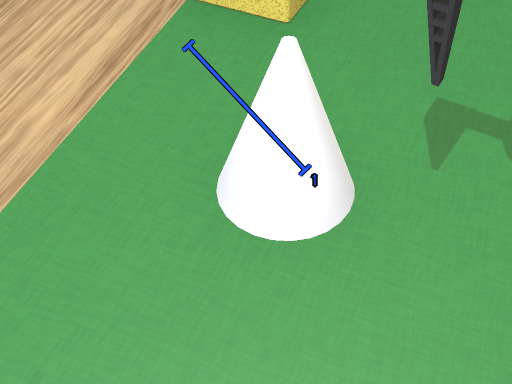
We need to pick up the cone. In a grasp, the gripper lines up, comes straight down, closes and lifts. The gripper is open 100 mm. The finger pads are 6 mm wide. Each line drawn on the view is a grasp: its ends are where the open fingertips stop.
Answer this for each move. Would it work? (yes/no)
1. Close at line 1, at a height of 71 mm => no
